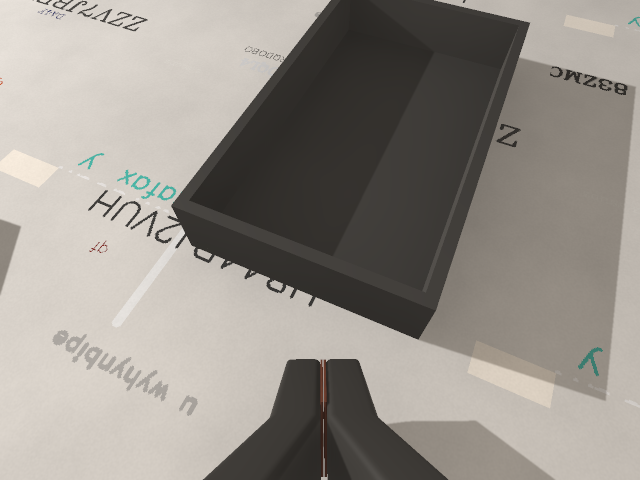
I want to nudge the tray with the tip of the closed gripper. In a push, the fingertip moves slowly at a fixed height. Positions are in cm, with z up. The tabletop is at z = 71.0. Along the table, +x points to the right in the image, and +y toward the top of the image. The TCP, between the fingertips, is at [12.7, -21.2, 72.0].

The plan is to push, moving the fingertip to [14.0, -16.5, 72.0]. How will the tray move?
It slides along with almost no turn.

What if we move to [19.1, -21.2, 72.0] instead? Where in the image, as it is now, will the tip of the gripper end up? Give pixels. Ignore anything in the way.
[558, 392]
